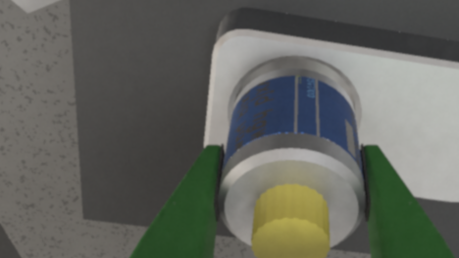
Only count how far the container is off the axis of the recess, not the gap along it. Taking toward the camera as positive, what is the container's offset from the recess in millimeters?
6.0 mm

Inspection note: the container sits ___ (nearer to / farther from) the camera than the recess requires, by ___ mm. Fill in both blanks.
Nearer to, 6.0 mm

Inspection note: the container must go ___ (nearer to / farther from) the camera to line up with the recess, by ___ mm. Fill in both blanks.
Farther from, 6.0 mm

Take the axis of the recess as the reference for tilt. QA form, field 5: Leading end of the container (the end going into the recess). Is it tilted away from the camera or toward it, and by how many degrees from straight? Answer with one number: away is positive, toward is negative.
-3°

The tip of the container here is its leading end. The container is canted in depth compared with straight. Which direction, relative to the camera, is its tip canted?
Toward the camera

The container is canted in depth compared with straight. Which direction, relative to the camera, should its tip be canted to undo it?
Away from the camera
